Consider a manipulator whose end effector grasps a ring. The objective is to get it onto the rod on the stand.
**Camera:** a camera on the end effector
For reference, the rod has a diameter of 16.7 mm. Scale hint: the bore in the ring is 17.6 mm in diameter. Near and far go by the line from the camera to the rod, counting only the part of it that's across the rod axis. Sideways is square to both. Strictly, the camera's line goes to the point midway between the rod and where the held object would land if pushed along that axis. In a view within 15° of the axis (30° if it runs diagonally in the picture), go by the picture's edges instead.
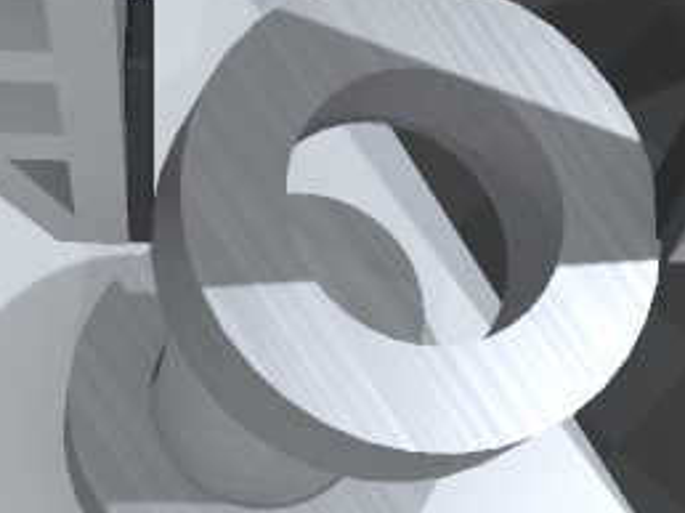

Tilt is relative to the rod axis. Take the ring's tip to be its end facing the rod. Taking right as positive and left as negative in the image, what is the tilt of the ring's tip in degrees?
-7°
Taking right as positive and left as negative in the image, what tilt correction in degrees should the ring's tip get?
7°
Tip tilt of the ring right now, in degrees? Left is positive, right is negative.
+7°
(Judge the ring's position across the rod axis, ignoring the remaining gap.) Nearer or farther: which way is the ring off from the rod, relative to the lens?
Farther
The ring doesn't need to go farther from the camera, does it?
No, it doesn't.
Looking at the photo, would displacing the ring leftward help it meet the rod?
Yes
